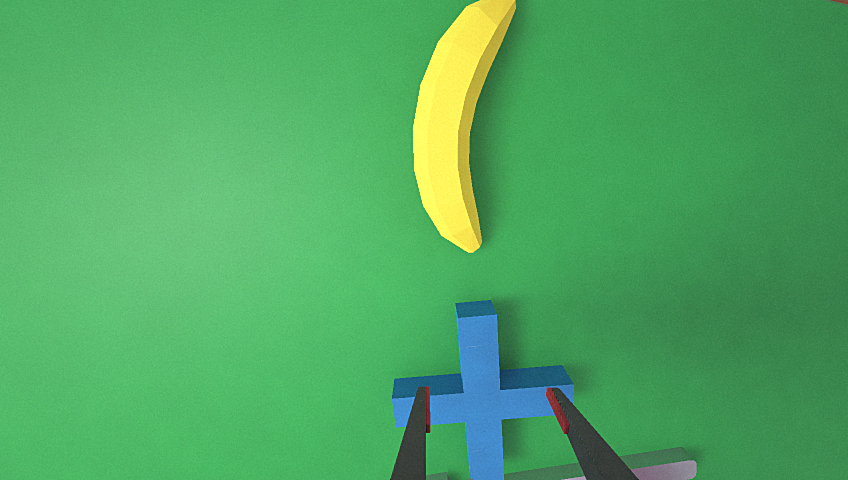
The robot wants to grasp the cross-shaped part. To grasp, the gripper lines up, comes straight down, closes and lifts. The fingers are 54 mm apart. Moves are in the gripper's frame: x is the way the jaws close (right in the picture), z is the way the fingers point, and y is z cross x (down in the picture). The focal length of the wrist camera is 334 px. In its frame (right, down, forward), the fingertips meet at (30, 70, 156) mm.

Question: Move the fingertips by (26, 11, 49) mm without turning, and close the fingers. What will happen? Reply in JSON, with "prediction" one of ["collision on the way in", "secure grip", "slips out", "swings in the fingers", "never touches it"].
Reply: {"prediction": "collision on the way in"}
